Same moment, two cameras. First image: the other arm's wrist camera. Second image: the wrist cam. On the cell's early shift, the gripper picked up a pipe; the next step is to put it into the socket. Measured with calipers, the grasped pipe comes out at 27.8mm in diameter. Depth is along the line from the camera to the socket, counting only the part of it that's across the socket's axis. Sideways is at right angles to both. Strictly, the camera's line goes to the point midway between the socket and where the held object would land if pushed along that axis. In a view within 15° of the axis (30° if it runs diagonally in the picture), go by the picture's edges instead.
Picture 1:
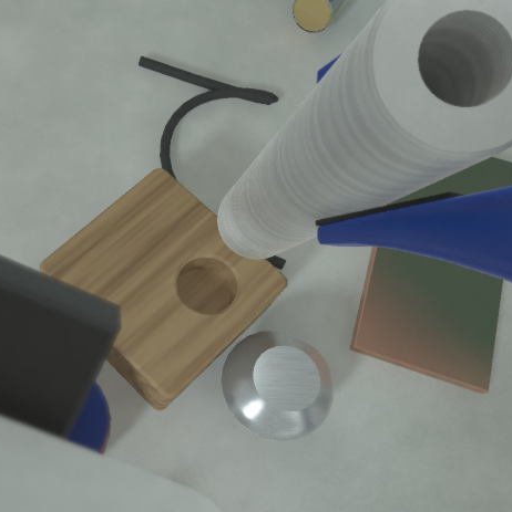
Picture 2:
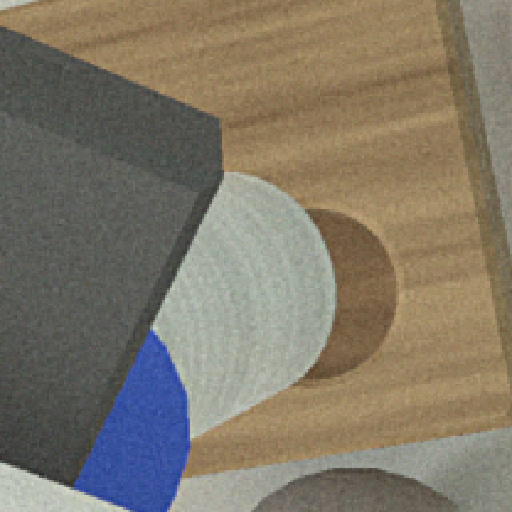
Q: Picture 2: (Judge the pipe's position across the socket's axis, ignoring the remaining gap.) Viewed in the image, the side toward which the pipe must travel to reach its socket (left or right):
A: Left
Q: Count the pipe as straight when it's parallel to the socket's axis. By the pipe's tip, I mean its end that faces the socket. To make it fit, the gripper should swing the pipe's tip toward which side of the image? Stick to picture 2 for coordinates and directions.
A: Left
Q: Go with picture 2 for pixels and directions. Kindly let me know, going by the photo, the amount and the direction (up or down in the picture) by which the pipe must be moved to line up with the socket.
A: Up, 4.0 mm
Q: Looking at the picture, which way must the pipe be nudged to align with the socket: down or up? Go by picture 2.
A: Up
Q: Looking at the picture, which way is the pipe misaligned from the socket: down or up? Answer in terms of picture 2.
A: Down
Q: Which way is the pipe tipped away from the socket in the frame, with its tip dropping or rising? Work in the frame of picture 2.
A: rising
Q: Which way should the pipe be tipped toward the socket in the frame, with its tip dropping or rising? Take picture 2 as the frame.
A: dropping
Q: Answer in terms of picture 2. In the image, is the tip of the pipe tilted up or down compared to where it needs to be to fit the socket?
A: up
